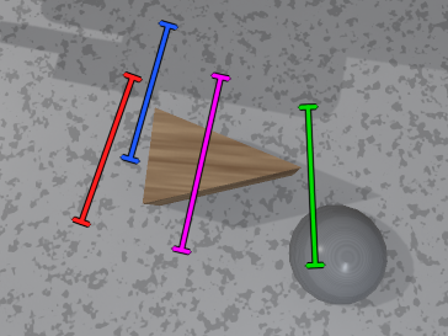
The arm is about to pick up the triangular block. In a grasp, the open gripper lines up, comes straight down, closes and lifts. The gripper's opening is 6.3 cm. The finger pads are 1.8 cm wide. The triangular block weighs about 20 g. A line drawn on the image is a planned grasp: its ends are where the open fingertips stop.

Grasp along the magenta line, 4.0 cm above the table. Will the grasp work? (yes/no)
no
